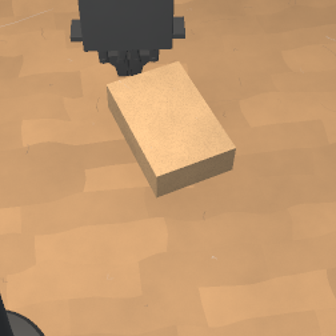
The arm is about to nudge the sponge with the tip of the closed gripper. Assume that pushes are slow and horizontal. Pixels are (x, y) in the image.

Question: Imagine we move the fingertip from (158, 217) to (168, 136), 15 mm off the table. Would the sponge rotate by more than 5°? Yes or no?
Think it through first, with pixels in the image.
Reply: In the image, it goes mostly up.
The center of mass is at (168, 126).
The push's line passes through the center of mass.
Pushing up, through the center of mass, slides it with almost no turn.
Answer: No
